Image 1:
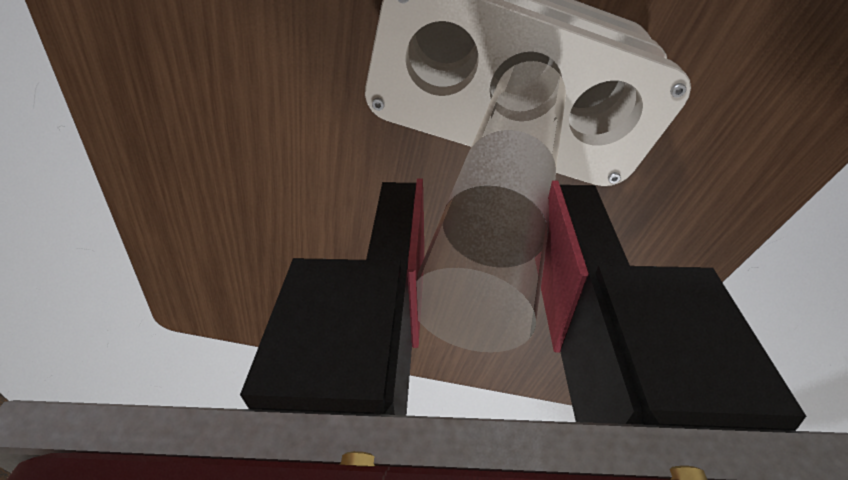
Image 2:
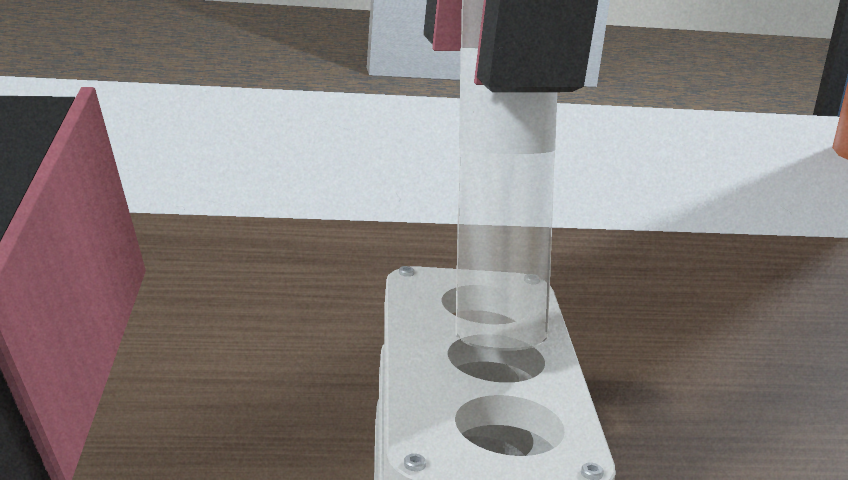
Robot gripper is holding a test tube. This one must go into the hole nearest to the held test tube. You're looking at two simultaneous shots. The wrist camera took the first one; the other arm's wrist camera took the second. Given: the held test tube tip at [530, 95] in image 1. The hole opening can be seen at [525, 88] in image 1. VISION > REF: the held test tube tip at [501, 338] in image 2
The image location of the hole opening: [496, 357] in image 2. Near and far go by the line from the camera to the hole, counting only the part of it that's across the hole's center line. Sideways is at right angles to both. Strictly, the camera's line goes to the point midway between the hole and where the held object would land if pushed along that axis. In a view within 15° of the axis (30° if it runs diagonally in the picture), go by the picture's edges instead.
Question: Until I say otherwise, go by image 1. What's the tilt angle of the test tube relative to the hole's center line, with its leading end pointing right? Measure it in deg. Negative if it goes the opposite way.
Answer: 11
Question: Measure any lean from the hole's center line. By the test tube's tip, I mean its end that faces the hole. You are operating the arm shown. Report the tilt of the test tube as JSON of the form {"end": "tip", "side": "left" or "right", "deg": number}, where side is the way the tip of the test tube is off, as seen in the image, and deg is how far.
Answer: {"end": "tip", "side": "right", "deg": 11}
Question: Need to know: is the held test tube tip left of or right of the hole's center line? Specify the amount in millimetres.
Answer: right, 0.9 mm
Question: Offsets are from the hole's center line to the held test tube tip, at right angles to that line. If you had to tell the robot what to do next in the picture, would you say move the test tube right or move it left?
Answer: I'd say move it left.
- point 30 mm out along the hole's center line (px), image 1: [535, 133]
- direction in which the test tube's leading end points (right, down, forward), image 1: [0.29, -0.65, 0.70]
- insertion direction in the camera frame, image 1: [0.09, -0.67, 0.73]
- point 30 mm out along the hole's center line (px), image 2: [510, 240]
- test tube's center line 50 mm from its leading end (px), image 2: [507, 124]
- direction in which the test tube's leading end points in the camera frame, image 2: [-0.01, 0.98, 0.20]
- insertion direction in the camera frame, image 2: [-0.08, 0.92, 0.38]
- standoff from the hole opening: 5.6 mm
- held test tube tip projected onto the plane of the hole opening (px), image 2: [498, 359]
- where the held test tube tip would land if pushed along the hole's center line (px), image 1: [528, 87]
